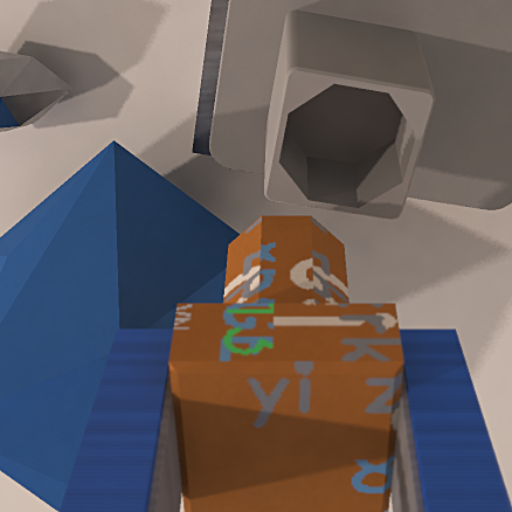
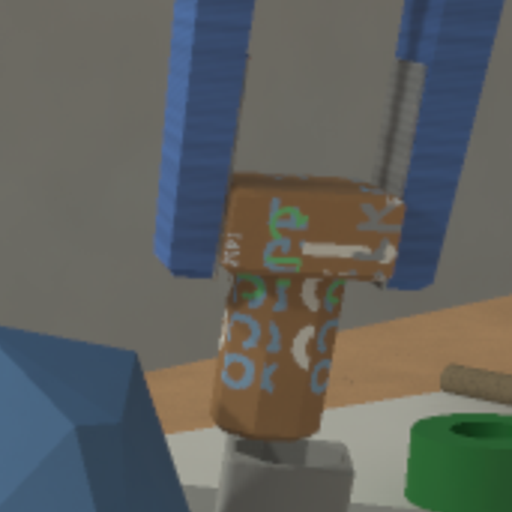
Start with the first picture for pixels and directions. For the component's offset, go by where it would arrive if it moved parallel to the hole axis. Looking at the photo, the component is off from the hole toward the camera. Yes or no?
No
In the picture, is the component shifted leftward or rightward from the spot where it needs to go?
It's shifted leftward.
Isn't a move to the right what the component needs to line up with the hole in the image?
Yes
